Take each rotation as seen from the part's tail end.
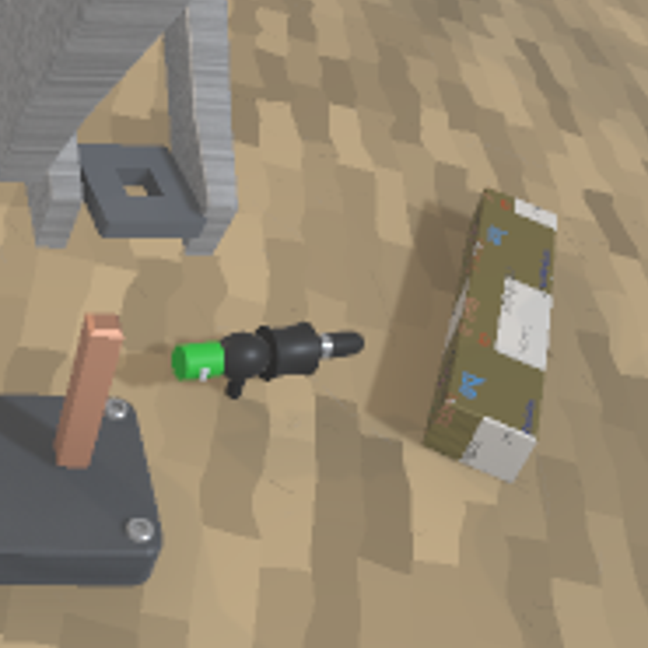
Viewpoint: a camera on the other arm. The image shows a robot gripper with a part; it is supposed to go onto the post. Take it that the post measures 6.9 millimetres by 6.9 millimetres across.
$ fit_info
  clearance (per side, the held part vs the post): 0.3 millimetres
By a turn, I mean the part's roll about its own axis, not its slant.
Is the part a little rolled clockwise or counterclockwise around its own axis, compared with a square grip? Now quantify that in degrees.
12° counterclockwise

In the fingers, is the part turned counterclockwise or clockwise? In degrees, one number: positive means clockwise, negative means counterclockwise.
-12
